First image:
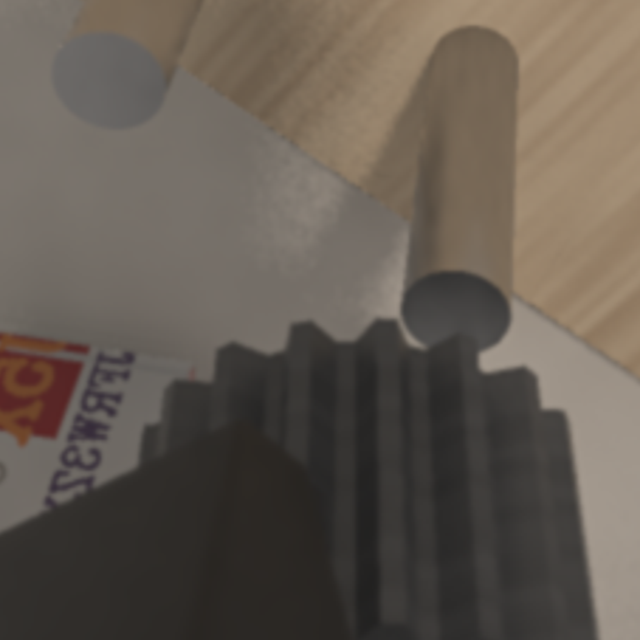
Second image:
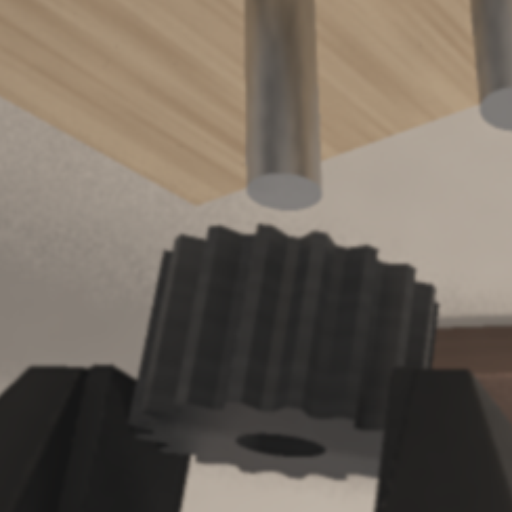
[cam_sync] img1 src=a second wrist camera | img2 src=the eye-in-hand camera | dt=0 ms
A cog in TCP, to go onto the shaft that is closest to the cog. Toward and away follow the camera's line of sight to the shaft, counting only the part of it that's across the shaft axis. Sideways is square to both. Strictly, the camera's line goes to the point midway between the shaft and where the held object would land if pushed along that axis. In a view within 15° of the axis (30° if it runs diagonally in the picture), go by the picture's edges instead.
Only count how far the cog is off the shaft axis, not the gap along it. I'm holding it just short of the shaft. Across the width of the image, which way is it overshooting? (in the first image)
To the left.

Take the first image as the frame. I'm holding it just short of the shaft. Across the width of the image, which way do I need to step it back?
To the right.

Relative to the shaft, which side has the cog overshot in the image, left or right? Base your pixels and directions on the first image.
Left

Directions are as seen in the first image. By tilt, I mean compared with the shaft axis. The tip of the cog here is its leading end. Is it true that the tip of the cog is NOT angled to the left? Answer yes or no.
no

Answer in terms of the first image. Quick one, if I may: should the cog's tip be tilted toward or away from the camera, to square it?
Away

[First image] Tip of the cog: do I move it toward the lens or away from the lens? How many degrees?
Away from the lens, 7°
